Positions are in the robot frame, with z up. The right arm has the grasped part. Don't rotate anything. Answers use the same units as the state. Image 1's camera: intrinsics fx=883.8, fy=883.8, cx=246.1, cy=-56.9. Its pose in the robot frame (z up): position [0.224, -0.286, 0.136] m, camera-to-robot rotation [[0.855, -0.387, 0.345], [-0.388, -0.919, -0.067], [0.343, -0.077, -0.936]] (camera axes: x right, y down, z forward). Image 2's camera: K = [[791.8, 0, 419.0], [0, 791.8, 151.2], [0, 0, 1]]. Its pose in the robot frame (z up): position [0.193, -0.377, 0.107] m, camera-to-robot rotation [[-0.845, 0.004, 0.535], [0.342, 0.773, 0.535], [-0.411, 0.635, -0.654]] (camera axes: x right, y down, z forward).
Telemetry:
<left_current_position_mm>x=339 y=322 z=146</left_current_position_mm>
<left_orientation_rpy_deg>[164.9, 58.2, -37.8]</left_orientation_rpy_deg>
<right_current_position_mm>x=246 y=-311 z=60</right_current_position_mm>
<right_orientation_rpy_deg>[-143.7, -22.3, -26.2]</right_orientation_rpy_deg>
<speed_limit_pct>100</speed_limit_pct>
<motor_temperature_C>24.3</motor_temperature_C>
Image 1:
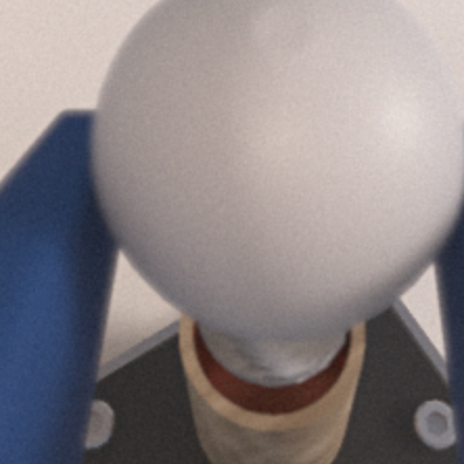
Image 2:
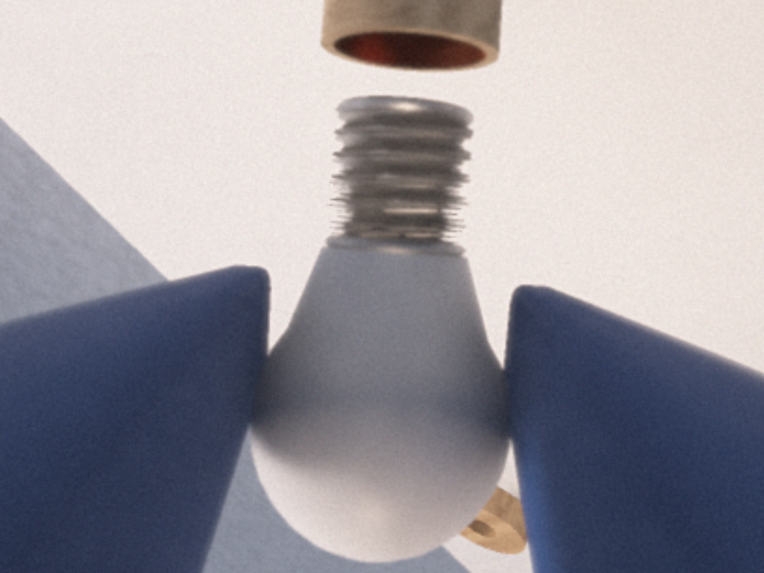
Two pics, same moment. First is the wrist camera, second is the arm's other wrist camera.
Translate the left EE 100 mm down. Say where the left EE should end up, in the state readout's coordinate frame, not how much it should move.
x=339 y=322 z=46
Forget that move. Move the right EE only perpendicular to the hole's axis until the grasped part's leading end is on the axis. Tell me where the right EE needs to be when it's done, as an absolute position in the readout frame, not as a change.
x=246 y=-311 z=60
